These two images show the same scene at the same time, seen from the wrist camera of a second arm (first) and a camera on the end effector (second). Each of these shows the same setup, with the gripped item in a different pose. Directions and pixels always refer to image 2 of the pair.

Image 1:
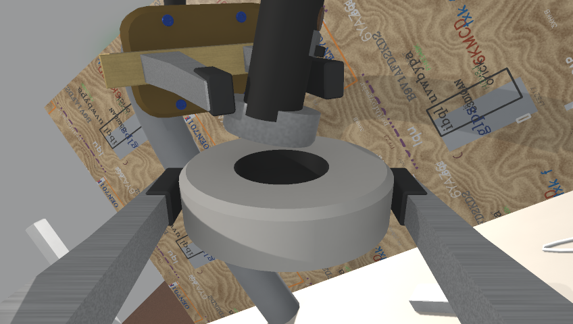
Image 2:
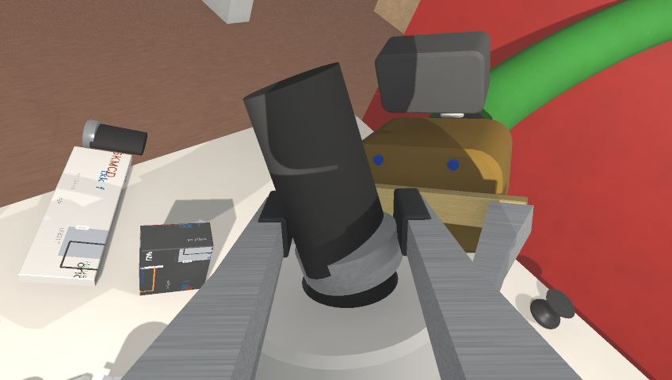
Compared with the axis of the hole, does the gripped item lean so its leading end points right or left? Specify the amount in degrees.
13° right
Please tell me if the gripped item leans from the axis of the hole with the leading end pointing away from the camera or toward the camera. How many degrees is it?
0°
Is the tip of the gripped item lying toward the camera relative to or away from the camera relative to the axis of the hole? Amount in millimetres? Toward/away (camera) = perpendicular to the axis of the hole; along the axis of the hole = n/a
5.9 mm toward

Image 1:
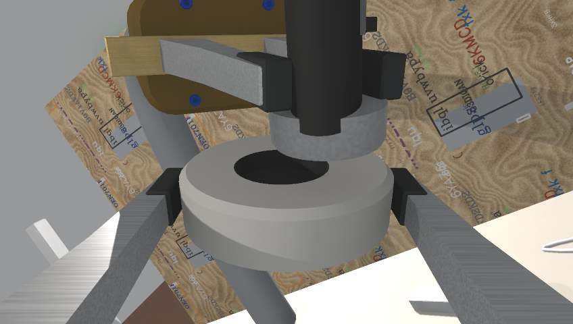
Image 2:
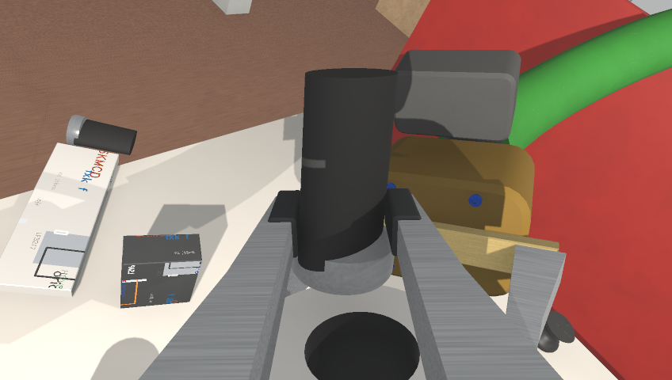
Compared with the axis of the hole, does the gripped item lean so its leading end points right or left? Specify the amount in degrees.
5° left
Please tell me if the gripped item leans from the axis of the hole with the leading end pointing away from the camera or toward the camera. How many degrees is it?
1° toward
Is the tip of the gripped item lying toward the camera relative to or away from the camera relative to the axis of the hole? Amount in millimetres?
18.1 mm away

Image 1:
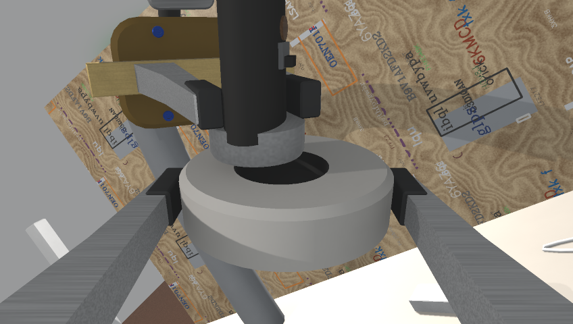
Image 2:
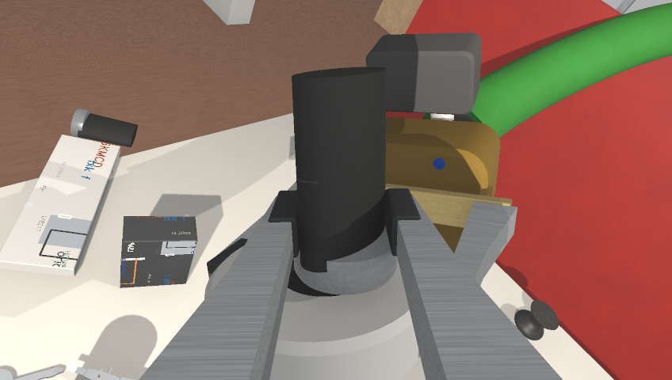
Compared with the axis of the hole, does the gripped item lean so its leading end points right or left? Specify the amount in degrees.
0°
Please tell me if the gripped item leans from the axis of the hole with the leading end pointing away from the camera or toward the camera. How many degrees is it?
0°
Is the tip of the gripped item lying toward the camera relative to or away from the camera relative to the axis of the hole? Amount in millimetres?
5.5 mm toward

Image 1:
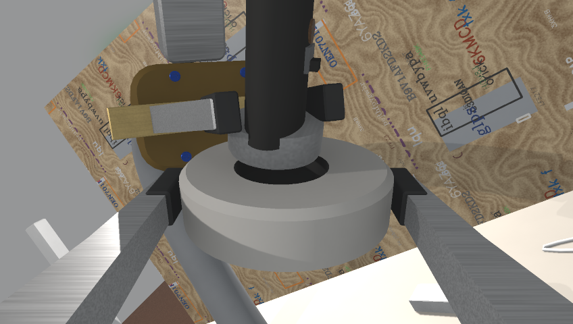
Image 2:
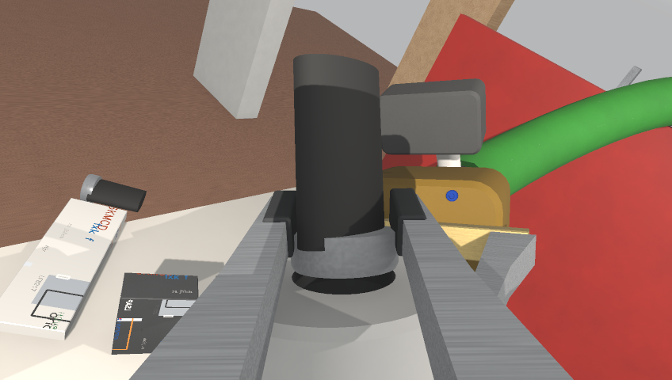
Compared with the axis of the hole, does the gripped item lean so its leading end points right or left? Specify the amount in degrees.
1° right
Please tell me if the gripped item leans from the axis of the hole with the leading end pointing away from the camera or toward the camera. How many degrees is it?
7° toward
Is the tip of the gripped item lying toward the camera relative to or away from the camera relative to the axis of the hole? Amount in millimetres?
4.3 mm toward

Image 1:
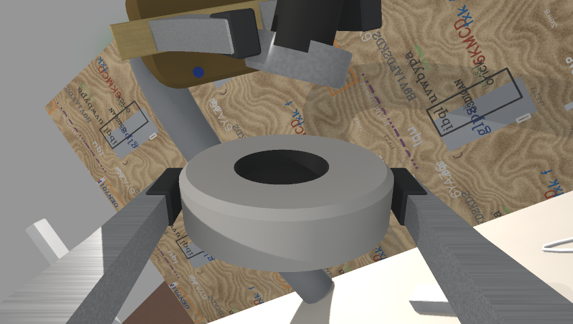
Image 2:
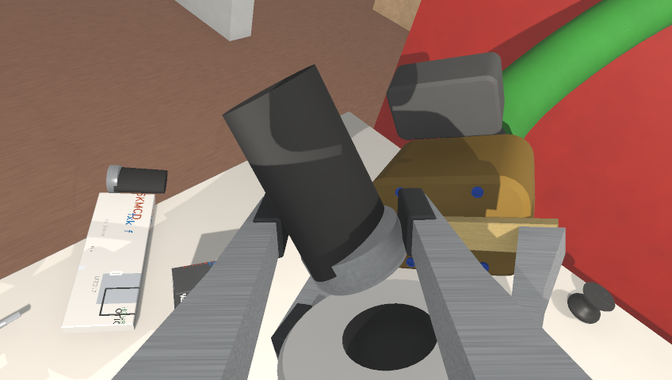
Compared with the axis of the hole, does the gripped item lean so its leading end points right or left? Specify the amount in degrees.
15° right
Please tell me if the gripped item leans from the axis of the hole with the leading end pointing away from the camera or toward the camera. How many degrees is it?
1° toward
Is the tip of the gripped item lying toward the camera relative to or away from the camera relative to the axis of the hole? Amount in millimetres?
0.2 mm away

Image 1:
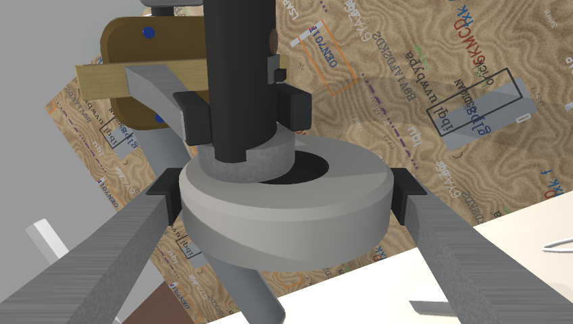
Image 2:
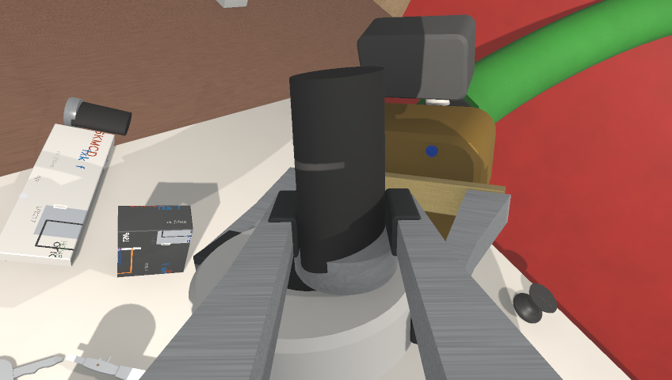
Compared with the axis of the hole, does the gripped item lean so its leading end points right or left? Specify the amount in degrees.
0°
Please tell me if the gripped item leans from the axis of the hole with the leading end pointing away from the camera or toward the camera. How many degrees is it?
1° toward
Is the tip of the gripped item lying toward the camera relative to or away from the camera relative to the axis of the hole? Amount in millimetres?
4.5 mm toward
